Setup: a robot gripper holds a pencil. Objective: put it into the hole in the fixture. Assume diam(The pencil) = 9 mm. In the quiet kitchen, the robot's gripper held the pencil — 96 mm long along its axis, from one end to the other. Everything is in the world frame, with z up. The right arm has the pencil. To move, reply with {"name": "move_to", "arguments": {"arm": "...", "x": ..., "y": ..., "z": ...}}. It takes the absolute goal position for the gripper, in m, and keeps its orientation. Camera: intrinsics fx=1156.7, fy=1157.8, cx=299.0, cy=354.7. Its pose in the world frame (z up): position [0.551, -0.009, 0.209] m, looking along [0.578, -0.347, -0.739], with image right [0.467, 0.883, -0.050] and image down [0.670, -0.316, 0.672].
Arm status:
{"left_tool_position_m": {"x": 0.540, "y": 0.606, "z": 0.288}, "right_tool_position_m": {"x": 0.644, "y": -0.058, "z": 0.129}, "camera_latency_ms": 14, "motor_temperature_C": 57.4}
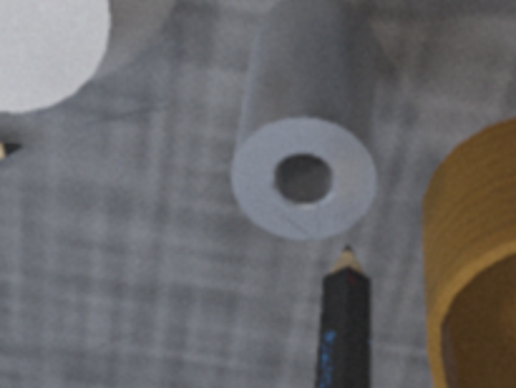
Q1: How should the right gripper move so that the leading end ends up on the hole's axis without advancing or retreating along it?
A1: {"name": "move_to", "arguments": {"arm": "right", "x": 0.630, "y": -0.060, "z": 0.129}}
